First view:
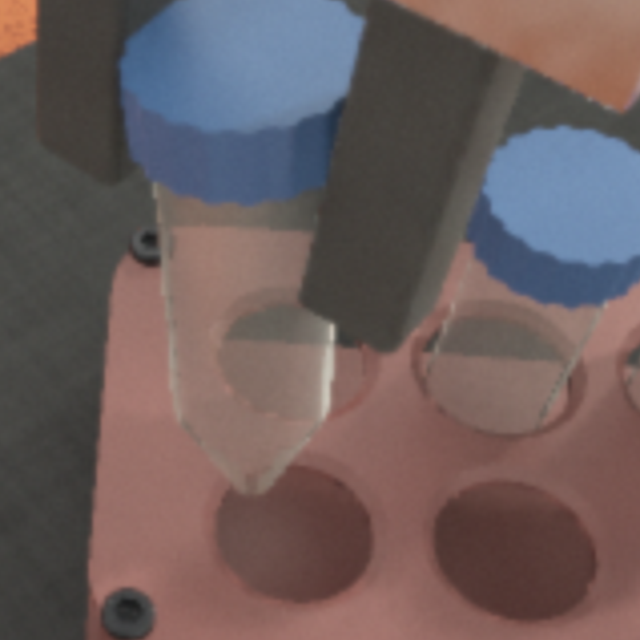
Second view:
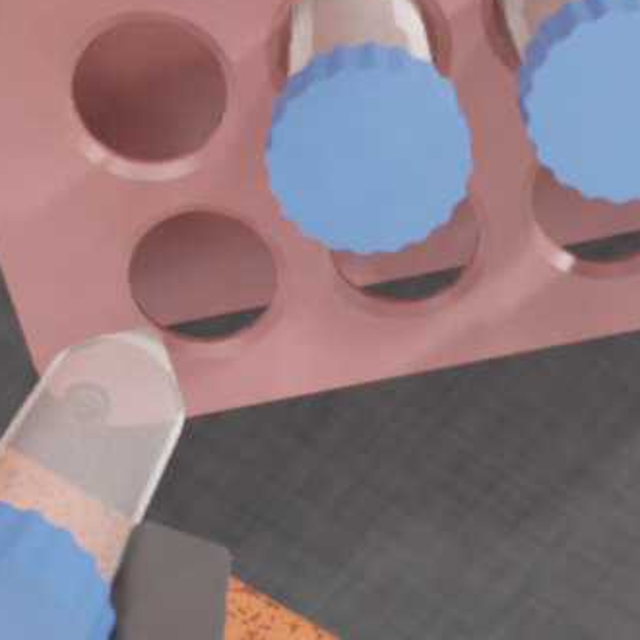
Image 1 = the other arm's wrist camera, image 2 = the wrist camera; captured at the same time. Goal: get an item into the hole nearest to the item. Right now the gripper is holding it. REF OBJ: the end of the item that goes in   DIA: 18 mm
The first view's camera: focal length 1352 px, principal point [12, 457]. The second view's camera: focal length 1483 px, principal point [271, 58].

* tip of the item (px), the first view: [252, 481]
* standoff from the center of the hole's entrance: 1.17 cm
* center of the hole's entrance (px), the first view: [295, 526]
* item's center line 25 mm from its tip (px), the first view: [249, 343]
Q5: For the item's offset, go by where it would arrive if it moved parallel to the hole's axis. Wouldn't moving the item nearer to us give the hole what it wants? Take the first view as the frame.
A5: No
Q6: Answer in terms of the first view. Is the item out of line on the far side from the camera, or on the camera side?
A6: On the camera side, 2.5 mm.
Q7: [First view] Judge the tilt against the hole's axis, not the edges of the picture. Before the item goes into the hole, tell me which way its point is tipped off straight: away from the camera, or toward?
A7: Toward
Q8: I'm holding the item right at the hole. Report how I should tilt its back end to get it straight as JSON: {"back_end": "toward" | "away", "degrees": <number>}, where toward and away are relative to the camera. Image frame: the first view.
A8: {"back_end": "toward", "degrees": 4}
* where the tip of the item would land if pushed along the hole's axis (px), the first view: [241, 528]
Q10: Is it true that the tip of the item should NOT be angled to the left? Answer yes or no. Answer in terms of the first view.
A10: no
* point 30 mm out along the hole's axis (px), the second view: [185, 405]
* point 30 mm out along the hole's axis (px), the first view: [335, 394]
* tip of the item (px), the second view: [145, 342]
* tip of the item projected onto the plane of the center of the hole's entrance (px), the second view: [154, 298]
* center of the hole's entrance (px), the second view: [202, 282]
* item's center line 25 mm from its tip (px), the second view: [91, 441]
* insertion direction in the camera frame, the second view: [0.02, -0.35, 0.94]
